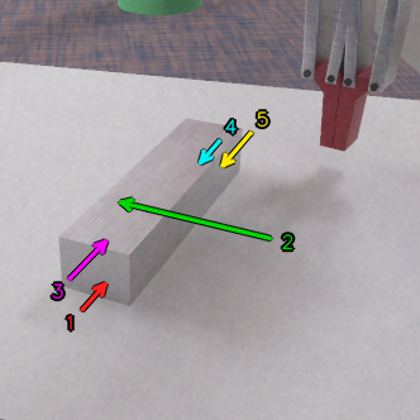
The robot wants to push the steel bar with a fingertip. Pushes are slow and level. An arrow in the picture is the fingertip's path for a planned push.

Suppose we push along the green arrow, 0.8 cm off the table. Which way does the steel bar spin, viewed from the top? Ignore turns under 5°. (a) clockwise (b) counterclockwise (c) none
a
